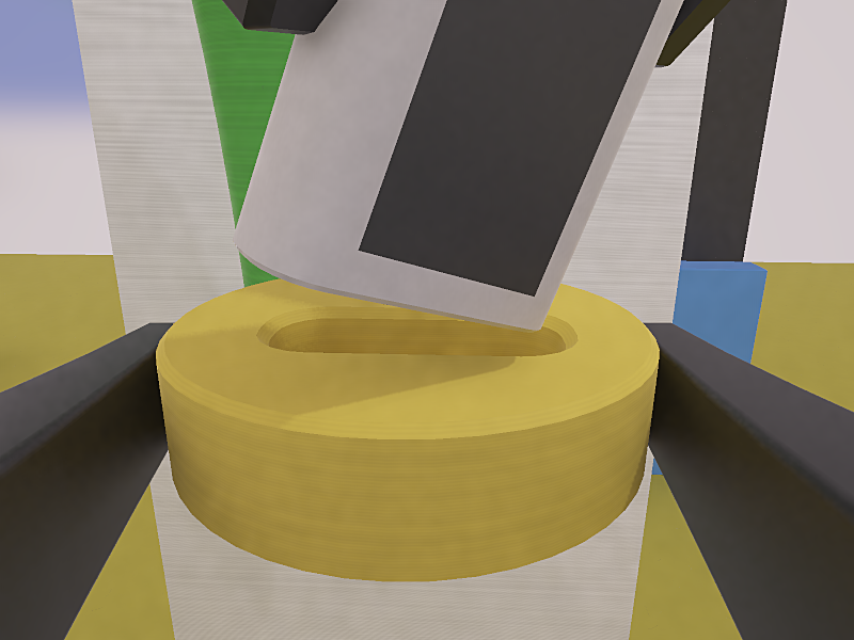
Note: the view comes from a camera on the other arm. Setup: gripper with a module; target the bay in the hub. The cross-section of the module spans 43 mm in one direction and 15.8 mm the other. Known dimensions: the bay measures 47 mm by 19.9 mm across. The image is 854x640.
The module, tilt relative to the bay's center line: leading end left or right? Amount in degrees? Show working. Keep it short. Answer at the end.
Leading end at [404, 292]
30 mm back along its center line: [496, 47]
If it were straight, that would be at [402, 24]
The difference has a component of 95.6 px right
At about 9.05 px/mm, that's 95.6 / 9.05 = 10.6 mm
Its tail end leans asin(10.6 / 30) = 21° that way, so its leading end points left
So: left, 21°

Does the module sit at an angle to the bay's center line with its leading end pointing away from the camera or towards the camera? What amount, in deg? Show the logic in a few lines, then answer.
If it were straight, the module would be seen about 75° from end-on
It's seen about 80° from end-on
Its tail end leans 80 - 75 = 5° away from the camera, so its leading end points towards the camera
So: towards, 5°

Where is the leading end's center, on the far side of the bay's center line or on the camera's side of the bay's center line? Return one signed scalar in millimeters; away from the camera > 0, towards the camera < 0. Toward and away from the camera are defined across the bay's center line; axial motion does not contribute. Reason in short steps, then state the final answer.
Leading end at [404, 292], bay at [417, 328]
Gap along the axis ≈ 11.5 mm
Pushed straight in, it lands at [404, 379]
Its miss has a component of 49.7 px towards the camera
Scale that way ≈ 2.44 px/mm
Offset = 49.7 / 2.44 = 20.4 mm
So: -20.4

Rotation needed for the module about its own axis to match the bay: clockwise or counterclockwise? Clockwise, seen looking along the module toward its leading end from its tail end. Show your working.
Across its leading end, its midline runs from [245, 257] to [514, 317]
Matched to the bay, that would run from [243, 232] to [560, 351]
So it's rolled about 38° counterclockwise
So: clockwise
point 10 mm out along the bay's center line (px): [417, 267]
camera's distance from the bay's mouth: 9.8 cm
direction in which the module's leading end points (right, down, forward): [-0.35, 0.91, 0.21]
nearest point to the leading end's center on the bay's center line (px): [417, 258]
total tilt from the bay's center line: 21°
